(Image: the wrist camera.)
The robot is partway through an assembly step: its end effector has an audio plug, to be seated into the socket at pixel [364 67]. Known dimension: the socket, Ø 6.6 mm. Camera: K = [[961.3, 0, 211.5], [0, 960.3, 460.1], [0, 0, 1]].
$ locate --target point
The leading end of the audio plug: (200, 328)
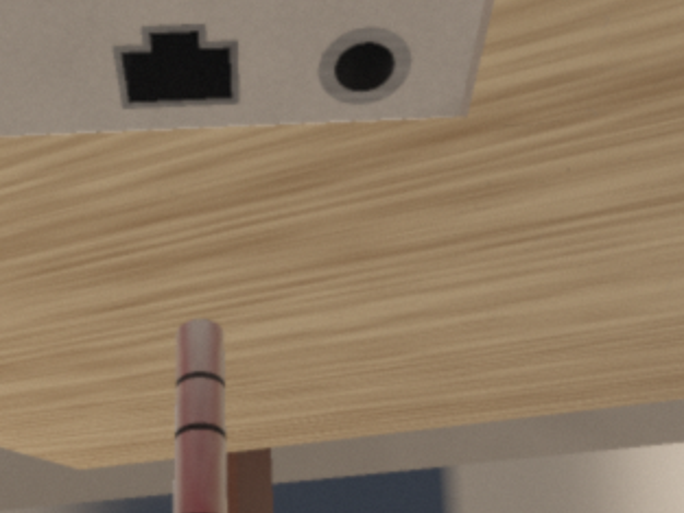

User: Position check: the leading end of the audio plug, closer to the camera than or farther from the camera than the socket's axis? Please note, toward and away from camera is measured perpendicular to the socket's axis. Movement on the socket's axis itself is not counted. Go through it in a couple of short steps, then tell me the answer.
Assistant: Leading end at (200, 328), socket at (364, 67)
Gap along the axis ≈ 11.6 mm
Pushed straight in, it lands at (200, 260)
Its miss has a component of 178.4 px farther from the camera
Scale that way ≈ 5.93 px/mm
Offset = 178.4 / 5.93 = 30.1 mm
Answer: farther
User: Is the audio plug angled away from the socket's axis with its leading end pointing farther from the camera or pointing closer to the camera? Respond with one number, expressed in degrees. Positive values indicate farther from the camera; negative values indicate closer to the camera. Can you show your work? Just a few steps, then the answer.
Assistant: If it were straight, the audio plug would be seen about 54° from end-on
It's seen about 54° from end-on
Its back end leans 54 - 54 = 0°
Answer: 0
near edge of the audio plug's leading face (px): (198, 318)
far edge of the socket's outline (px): (363, 91)
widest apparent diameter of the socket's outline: 62 px
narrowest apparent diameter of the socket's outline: 49 px
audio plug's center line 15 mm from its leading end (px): (200, 425)
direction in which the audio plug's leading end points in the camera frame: [-0.01, -0.88, 0.48]
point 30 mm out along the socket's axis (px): (390, 282)
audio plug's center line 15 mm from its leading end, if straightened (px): (200, 425)
